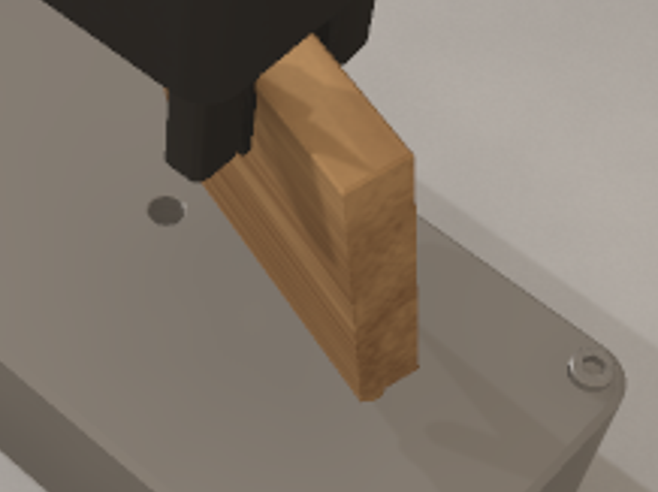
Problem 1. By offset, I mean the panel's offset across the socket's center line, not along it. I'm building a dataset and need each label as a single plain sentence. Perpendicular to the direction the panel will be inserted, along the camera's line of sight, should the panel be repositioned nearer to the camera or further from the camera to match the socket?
It should be repositioned further from the camera.
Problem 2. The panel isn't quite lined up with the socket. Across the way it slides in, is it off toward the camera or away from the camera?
toward
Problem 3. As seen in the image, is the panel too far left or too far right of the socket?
Too far right
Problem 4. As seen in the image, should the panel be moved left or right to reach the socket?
Left
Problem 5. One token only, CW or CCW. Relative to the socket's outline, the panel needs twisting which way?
CCW
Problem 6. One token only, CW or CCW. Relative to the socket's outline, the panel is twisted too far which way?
CW
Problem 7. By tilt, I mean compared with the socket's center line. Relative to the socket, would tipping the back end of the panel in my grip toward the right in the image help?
Yes
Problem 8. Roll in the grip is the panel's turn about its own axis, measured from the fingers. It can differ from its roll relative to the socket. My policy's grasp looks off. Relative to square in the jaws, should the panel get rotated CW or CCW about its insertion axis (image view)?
CCW
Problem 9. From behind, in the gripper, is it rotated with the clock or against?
with
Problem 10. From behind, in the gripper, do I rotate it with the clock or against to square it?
against
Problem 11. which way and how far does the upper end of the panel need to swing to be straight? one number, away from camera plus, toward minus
+5°
